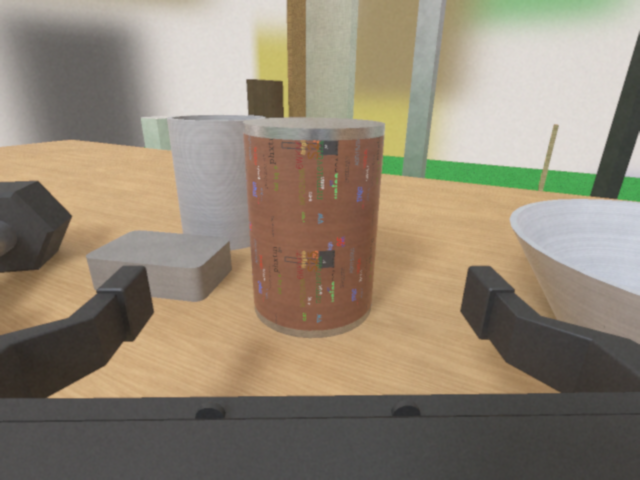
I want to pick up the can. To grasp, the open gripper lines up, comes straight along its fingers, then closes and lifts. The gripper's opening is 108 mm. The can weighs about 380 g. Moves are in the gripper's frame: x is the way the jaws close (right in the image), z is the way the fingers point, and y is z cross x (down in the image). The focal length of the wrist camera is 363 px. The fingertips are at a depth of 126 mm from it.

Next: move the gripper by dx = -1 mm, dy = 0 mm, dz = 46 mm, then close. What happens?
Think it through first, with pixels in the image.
Open fingertips: (190, 239) and (423, 240)
Their height above the table: 61 mm
Way in: clear.
Between the pads: nothing. They close 7 mm short of it.
Answer: The fingers miss it, and close on air.

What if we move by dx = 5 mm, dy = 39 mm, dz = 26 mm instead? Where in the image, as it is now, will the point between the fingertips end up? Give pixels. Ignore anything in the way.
(319, 335)

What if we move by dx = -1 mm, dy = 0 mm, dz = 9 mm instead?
(307, 277)
